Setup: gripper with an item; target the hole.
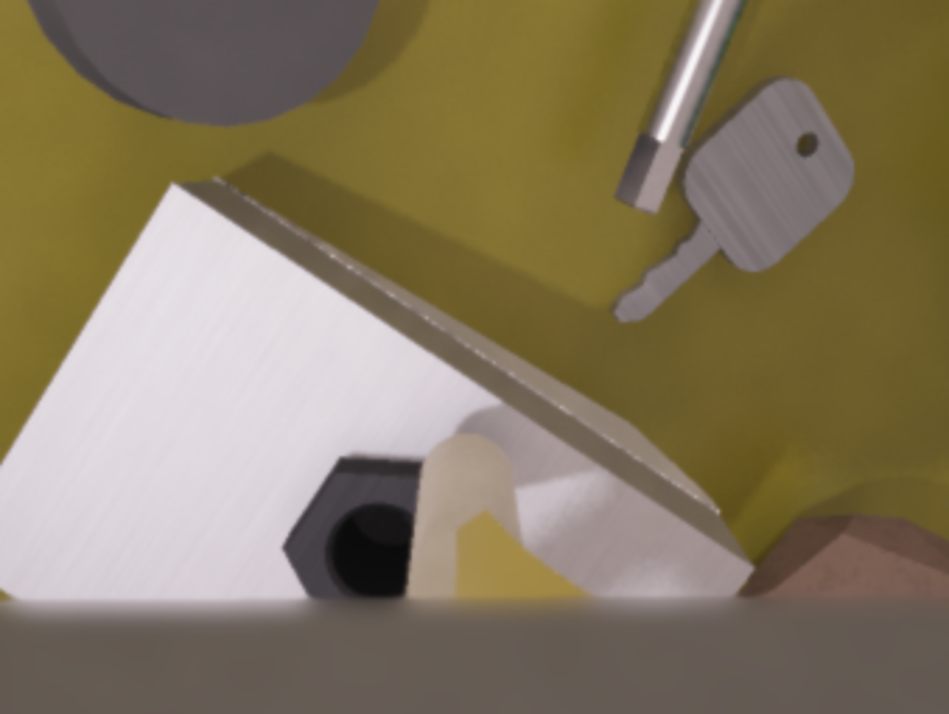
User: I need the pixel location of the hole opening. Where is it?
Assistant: [379, 555]
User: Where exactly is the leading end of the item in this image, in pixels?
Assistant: [466, 478]
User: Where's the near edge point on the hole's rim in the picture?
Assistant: [386, 509]
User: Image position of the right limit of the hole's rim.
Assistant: [427, 563]
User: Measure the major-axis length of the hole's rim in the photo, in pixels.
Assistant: 97
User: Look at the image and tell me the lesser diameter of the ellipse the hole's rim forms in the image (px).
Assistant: 92
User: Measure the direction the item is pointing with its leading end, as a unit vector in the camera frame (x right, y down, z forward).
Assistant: [0.00, -0.23, 0.97]
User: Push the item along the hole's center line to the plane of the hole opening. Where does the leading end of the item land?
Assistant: [467, 470]
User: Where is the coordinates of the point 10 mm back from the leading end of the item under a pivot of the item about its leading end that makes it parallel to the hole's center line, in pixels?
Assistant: [466, 500]
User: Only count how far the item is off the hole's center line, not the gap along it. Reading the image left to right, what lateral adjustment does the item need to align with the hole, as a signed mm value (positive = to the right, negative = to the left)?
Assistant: -9 mm
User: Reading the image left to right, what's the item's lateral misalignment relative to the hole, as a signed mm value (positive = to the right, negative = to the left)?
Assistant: +9 mm
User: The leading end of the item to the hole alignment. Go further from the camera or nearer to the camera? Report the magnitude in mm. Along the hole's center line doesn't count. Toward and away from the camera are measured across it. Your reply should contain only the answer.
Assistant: 12 mm further
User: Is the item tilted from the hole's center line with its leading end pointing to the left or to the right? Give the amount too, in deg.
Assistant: 1 degree left
